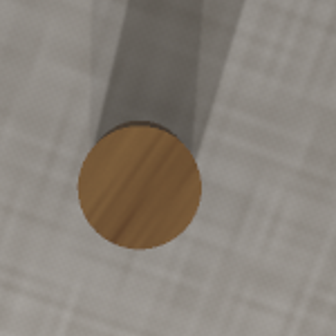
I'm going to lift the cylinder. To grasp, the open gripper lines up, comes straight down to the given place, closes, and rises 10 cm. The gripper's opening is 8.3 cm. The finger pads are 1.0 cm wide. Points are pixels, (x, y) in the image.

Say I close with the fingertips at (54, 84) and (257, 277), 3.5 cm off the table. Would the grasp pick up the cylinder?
Yes.
